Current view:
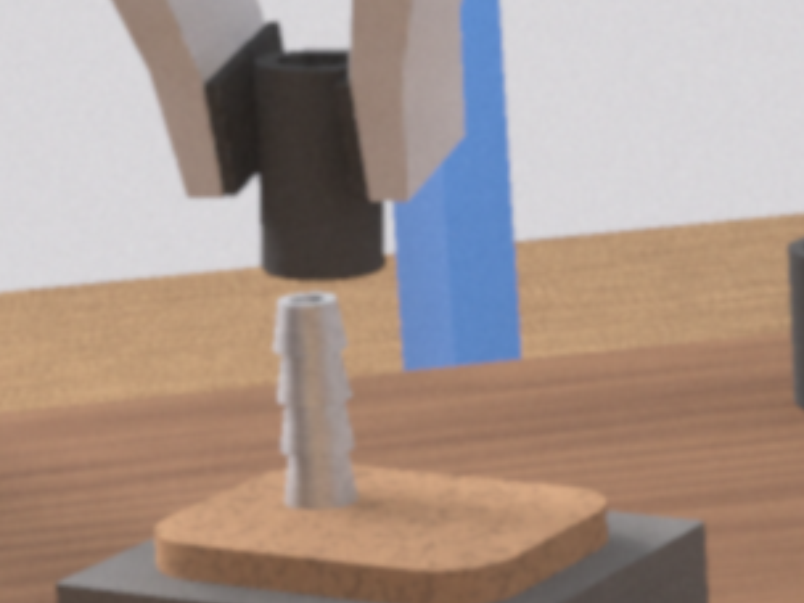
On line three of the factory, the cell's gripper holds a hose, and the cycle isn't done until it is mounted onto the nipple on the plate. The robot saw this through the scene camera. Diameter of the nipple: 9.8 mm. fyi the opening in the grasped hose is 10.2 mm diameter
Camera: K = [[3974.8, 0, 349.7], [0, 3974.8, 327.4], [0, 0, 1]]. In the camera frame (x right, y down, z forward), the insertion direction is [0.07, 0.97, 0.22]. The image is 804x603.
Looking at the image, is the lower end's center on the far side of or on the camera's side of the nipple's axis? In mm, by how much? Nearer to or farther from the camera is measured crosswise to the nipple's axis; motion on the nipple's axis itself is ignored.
camera's side, 26.7 mm
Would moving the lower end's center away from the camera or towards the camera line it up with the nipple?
away
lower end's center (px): [323, 268]
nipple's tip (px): [307, 299]
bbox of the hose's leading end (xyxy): [261, 254, 385, 282]
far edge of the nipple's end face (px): [306, 293]
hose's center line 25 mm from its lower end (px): [318, 69]
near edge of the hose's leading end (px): [324, 282]
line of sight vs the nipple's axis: 78 degrees
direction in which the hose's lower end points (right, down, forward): [0.03, 0.97, 0.24]
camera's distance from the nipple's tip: 52.2 cm
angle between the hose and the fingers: 14 degrees
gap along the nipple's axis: 9.7 mm
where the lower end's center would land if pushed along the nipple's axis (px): [328, 343]
